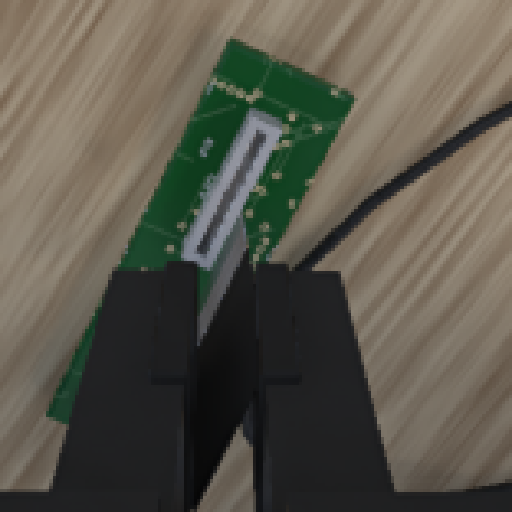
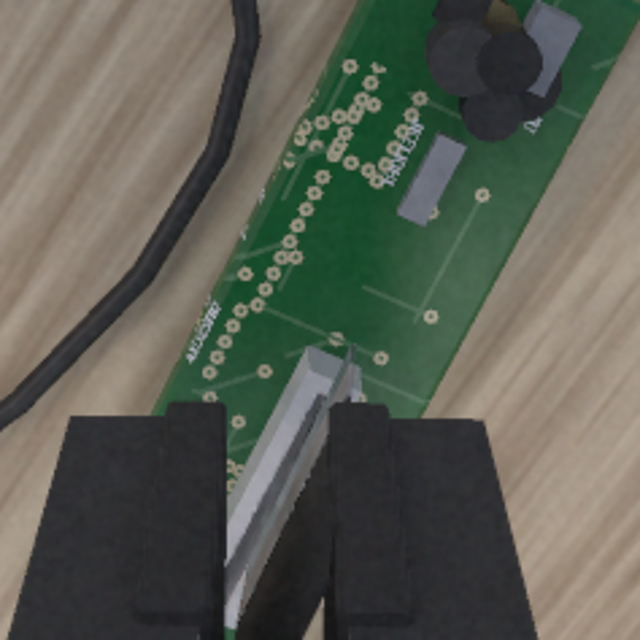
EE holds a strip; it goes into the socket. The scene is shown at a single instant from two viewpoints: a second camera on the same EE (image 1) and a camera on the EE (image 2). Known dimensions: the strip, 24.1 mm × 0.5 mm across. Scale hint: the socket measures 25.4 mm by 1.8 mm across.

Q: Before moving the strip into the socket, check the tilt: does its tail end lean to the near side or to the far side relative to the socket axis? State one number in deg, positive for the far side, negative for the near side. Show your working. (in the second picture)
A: If it were straight, the strip would be seen about 32° from end-on
It's seen about 30° from end-on
Its tail end leans 32 - 30 = 2° to the near side, so its leading end points to the far side
=> -2
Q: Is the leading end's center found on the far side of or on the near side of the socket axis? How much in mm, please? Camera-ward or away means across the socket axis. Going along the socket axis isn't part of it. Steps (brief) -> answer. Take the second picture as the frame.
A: The second picture: leading end at (302, 454), socket at (271, 502)
The first picture: leading end at (212, 274), socket at (230, 195)
Let g be the gap along the axis, d the offset away from the second picture's camera, and s the offset to the right in the second picture
s ≈ 2.9 mm
In the second picture it looks -4.2 mm out along the axis: 0.56 g + 0.83 d - 0.01 s = -4.2
In the first picture it looks 13.0 mm out along the axis: 0.43 g - 0.9 d = 13.0
Solving: g = 8.2 mm, d = -10.5 mm
=> 10.5 mm to the near side
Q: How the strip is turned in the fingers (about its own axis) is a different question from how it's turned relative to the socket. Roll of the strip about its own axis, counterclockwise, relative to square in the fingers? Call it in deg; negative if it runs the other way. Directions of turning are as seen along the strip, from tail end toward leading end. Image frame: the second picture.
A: -22
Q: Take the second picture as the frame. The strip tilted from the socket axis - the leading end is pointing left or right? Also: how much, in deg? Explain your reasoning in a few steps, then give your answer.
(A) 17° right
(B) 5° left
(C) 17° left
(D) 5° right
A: Leading end at (302, 454)
20 mm back along its center line: (281, 585)
If it were straight, that would be at (304, 597)
The difference has a component of 23.0 px left
At about 12.73 px/mm, that's 23.0 / 12.73 = 1.8 mm
Its tail end leans asin(1.8 / 20) = 5° that way, so its leading end points right
=> D
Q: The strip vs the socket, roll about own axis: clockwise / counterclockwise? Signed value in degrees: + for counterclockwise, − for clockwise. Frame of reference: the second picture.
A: +2
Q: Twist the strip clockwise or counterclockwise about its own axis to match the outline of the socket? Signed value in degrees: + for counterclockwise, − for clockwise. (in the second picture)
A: -2
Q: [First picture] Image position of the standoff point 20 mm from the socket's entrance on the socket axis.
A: (230, 254)
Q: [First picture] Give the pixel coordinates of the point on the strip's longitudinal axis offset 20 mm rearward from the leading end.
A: (221, 356)
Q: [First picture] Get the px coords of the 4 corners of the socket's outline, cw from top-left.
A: (257, 131), (267, 135), (204, 257), (195, 253)
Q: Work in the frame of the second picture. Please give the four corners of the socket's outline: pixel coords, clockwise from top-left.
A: (318, 394), (335, 401), (225, 607), (209, 600)
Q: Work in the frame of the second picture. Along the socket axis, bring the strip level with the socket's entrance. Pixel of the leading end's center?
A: (301, 407)
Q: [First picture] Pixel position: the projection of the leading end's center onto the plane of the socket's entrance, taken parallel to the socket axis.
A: (213, 249)
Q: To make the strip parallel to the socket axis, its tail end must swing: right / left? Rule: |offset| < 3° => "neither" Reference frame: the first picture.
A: Left
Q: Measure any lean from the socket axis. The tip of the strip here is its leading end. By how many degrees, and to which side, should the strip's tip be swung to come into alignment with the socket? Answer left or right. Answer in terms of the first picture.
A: 5 degrees, right
